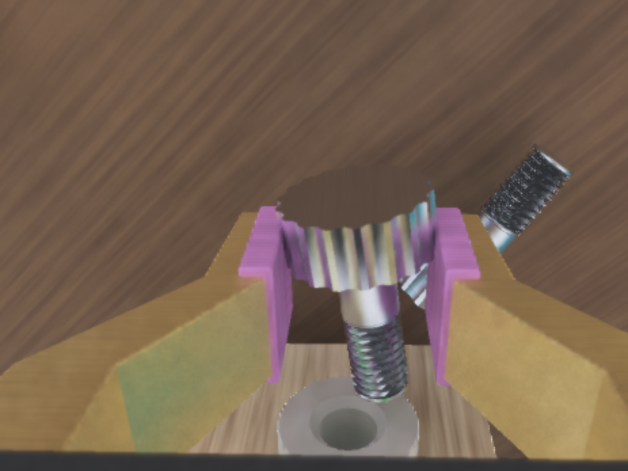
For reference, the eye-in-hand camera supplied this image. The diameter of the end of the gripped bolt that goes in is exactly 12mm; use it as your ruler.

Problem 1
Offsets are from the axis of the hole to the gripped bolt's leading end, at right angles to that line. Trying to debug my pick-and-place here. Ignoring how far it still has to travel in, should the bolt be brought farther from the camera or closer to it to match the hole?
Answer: Closer
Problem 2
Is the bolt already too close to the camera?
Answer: No
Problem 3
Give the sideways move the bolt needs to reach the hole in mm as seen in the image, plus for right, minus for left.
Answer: -7.0 mm
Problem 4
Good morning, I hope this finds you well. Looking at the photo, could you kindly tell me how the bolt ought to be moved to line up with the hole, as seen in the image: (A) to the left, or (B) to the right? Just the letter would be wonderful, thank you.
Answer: A
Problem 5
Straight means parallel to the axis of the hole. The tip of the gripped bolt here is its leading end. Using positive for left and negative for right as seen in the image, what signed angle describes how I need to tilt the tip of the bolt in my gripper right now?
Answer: 8°
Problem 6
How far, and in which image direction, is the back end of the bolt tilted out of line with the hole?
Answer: 8° to the left
